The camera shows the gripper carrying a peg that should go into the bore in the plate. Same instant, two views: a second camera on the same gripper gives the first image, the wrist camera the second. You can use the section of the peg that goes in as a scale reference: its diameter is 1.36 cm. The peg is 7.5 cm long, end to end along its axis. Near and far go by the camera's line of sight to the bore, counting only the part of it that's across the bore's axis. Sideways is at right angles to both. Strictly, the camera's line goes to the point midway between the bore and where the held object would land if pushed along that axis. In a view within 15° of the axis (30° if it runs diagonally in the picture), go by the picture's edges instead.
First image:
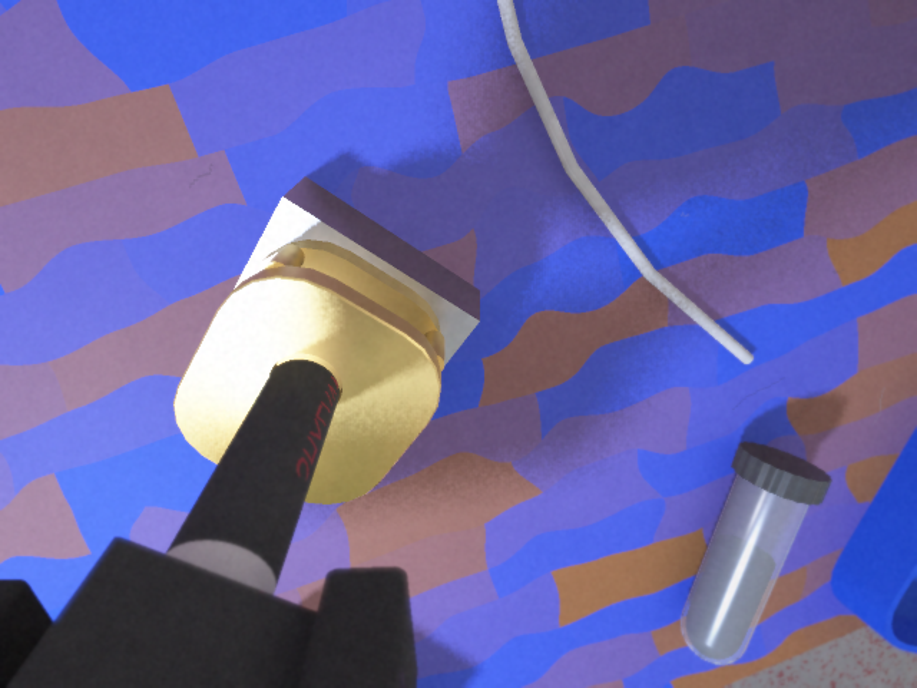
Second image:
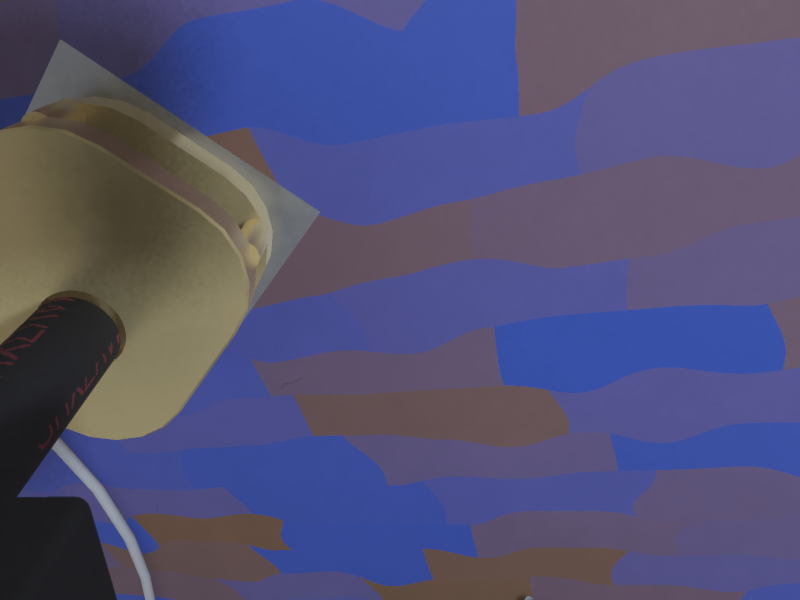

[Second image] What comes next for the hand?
It's lined up and straight, so push it straight in.
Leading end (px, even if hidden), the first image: (305, 385)
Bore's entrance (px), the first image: (305, 385)
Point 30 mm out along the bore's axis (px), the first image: (253, 500)
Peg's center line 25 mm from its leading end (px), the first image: (264, 476)
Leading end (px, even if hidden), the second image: (80, 330)
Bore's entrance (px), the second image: (80, 330)
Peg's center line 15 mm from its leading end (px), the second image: (34, 384)
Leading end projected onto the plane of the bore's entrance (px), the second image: (80, 330)
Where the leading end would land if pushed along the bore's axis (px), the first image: (305, 385)
